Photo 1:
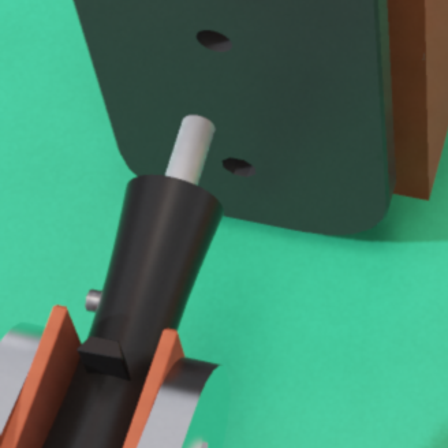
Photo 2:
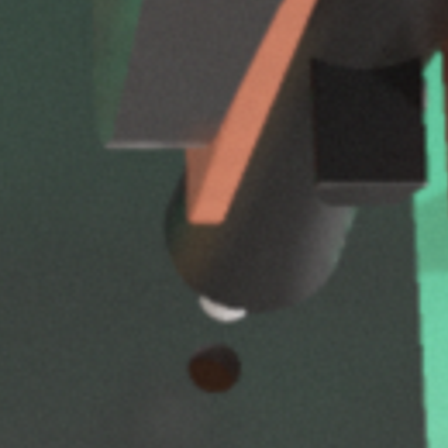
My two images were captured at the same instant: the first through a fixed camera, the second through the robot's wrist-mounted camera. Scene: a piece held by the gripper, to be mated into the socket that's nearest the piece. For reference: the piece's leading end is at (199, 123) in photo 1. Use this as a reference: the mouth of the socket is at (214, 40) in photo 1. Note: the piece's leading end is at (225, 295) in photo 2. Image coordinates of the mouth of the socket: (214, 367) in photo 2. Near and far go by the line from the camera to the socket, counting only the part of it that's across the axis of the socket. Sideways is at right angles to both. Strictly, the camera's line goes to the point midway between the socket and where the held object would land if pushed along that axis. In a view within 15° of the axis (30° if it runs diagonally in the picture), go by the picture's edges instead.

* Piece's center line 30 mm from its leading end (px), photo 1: (121, 370)
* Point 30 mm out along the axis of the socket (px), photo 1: (133, 276)
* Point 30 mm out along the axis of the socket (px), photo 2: (320, 163)
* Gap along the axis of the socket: 9.8 mm
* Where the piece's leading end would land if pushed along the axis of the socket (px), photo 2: (201, 348)
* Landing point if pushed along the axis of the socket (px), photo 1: (224, 50)
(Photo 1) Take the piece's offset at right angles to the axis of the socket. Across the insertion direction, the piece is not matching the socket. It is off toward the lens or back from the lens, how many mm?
Back from the lens, 1.2 mm.
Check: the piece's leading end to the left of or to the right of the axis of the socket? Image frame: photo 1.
Right
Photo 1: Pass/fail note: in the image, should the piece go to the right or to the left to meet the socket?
To the left
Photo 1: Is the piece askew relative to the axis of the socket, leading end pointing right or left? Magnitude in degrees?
Left, 1°
